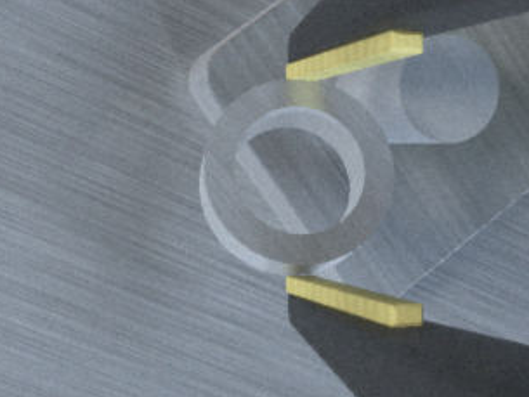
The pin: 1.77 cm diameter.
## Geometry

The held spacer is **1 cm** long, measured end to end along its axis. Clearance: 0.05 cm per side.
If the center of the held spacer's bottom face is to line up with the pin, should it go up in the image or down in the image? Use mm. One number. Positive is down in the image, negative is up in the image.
-15
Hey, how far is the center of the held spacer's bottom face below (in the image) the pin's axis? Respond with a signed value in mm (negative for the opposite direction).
15
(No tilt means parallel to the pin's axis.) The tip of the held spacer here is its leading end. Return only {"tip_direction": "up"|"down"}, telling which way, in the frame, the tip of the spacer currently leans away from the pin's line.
{"tip_direction": "down"}
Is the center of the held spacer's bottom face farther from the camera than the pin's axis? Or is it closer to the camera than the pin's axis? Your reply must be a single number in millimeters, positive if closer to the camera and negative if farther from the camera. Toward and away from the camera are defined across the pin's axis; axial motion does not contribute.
29
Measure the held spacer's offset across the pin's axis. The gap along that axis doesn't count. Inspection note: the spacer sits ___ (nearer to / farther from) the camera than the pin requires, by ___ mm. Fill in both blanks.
Nearer to, 29 mm
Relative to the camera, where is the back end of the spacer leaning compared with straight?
Toward the camera
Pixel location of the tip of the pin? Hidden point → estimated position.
[449, 89]
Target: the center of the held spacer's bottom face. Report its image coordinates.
[289, 186]
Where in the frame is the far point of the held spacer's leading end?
[376, 180]
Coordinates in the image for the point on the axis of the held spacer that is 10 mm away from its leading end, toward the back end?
[299, 169]
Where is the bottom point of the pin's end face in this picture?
[450, 143]
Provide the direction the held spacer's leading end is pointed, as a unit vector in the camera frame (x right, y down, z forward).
[-0.10, 0.25, 0.96]
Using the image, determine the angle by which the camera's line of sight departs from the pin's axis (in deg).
26°
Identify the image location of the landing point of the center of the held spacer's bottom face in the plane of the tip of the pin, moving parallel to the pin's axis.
[279, 185]
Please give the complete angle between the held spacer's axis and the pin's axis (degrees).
18°
